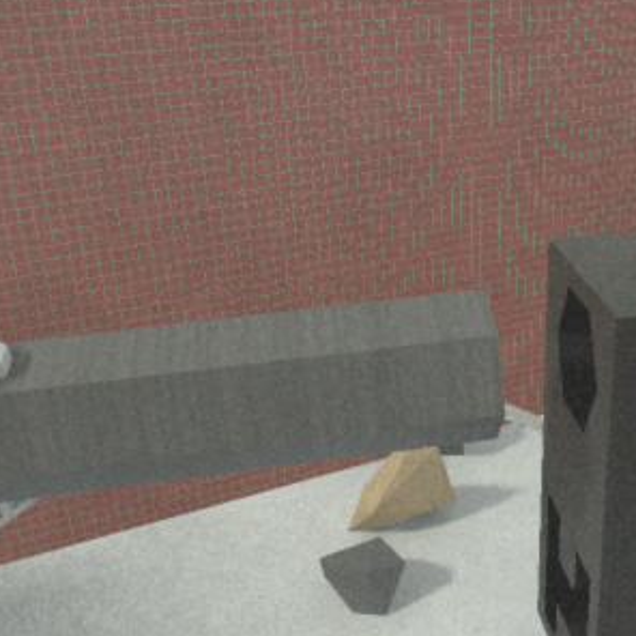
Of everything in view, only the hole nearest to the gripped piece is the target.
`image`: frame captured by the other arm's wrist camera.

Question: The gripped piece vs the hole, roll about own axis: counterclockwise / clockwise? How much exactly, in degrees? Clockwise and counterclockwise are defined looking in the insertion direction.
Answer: 14 degrees clockwise

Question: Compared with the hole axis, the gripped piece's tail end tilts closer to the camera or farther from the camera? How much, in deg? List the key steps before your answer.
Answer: If it were straight, the gripped piece would be seen about 80° from end-on
It's seen about 81° from end-on
Its tail end leans 81 - 80 = 1° farther from the camera, so its tip points closer to the camera
=> 1 degree farther

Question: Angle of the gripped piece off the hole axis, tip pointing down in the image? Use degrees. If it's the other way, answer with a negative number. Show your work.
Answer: Tip at [490, 365]
50 mm back along its center line: [275, 391]
If it were straight, that would be at [274, 382]
The difference has a component of 9.0 px down in the image
At about 4.39 px/mm, that's 9.0 / 4.39 = 2.1 mm
Its tail end leans asin(2.1 / 50) = 2° that way, so its tip points up in the image
=> -2
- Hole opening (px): [576, 359]
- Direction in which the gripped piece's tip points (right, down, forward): [0.99, -0.12, 0.10]
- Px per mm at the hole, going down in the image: 4.2
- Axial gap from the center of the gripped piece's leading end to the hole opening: 21.5 mm
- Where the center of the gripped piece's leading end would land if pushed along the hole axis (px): [579, 358]
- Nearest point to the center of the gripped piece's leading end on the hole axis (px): [487, 366]
